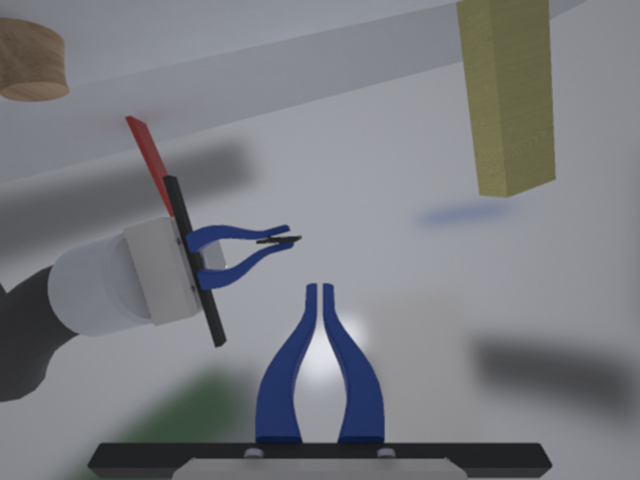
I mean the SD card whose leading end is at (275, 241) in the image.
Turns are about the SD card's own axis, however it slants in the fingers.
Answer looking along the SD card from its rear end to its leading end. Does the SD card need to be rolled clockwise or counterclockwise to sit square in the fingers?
clockwise
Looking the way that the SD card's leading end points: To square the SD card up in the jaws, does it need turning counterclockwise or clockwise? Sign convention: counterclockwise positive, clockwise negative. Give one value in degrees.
-13
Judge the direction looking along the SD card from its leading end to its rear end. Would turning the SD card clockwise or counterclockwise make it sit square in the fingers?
counterclockwise
